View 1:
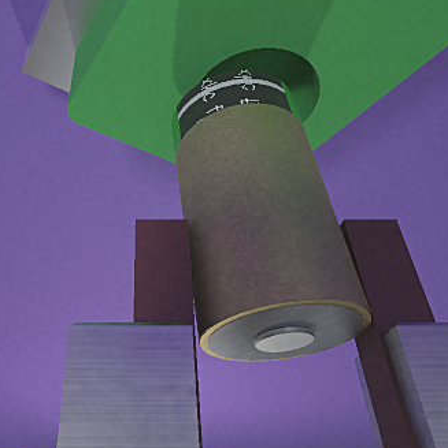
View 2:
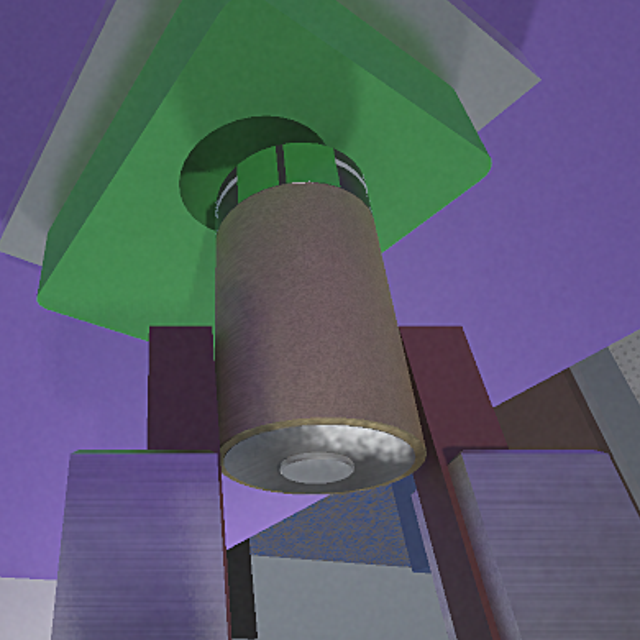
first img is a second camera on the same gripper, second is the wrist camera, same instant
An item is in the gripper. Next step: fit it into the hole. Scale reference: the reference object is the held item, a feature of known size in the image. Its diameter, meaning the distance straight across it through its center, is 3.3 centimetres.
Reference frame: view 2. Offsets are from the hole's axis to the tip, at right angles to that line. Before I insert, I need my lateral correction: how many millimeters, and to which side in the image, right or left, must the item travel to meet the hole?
7 mm, left
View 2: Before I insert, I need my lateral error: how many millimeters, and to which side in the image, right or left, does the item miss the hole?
7 mm, right
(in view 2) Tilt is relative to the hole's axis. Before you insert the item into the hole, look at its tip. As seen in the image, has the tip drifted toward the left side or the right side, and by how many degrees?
The right side, 3 degrees
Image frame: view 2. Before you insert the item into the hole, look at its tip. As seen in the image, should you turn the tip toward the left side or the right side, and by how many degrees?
The left side, 3 degrees
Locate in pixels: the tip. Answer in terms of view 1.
[231, 120]
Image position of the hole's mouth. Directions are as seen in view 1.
[254, 102]
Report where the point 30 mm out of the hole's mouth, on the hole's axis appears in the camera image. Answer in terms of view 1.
[271, 185]
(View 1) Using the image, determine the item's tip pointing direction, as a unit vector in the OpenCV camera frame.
[-0.06, -0.82, 0.57]
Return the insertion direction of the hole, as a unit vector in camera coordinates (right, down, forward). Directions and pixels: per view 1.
[0.00, -0.82, 0.57]
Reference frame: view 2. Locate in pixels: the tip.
[289, 203]
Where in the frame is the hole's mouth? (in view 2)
[254, 182]
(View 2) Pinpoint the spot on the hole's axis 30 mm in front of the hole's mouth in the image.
[268, 282]
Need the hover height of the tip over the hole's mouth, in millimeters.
7 mm
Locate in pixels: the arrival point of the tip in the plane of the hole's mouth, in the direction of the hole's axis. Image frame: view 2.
[285, 182]
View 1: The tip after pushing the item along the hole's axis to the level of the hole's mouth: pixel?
[229, 102]
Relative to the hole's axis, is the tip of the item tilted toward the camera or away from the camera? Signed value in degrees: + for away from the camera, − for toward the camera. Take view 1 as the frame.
-1
